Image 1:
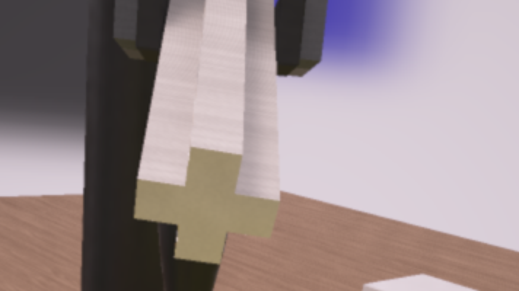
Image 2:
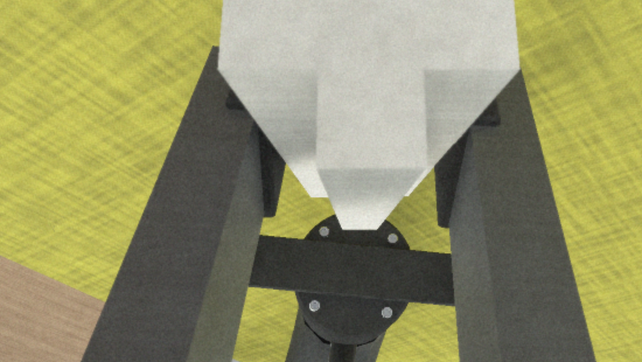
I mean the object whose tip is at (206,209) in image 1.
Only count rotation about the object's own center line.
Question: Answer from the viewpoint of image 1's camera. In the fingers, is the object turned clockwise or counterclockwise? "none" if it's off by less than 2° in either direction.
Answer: clockwise
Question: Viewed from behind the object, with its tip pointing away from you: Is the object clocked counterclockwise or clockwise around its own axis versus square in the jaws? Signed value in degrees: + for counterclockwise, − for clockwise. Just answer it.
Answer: 4
